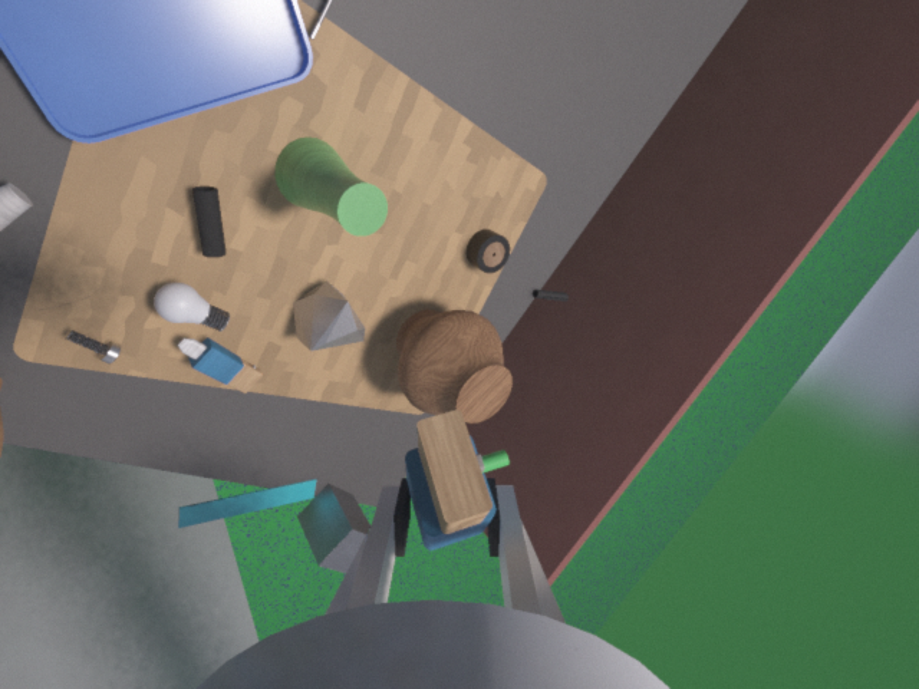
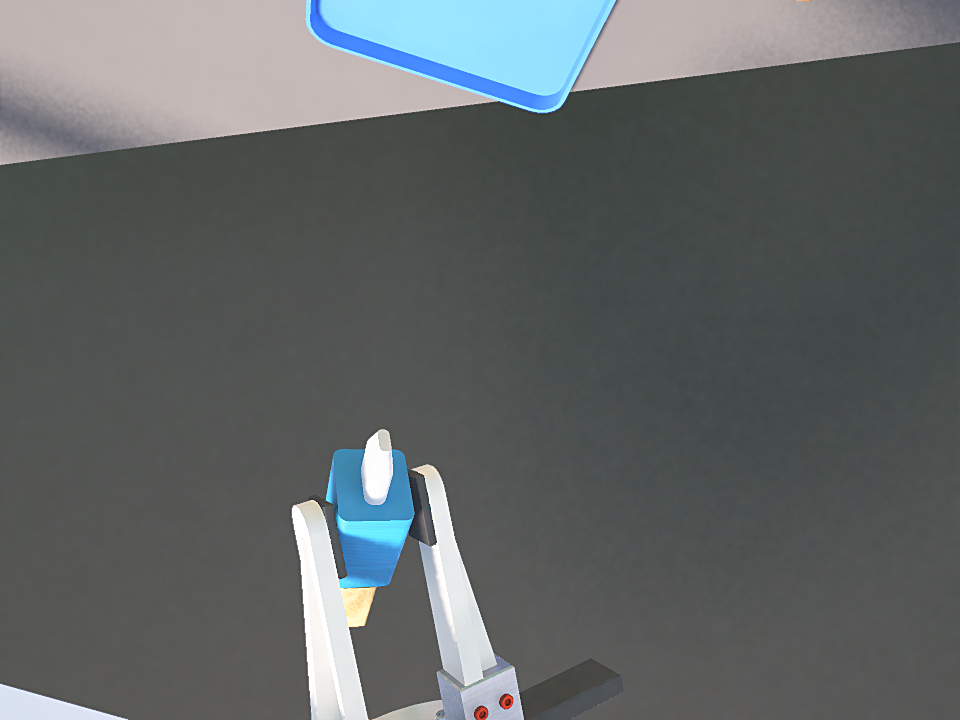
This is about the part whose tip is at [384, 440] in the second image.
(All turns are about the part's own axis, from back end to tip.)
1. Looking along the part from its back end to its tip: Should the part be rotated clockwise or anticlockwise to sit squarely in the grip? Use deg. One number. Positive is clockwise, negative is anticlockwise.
17.9
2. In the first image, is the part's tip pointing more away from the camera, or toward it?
away
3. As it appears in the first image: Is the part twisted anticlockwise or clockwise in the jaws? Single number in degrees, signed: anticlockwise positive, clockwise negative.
17.9
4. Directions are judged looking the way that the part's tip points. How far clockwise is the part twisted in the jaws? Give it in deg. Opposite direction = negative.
-17.9
